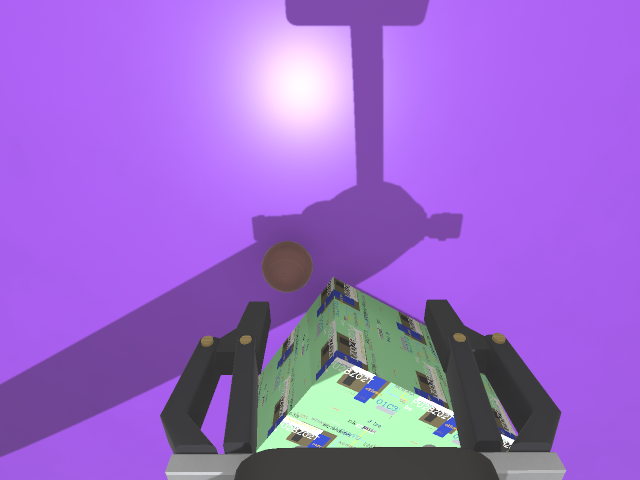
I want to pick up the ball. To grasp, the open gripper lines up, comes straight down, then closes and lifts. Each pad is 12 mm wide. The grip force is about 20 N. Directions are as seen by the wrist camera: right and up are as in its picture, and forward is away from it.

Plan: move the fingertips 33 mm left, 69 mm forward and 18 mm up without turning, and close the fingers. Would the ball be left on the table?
No.

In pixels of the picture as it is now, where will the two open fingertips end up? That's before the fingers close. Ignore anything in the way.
(234, 264) and (344, 263)

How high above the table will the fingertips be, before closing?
17 mm
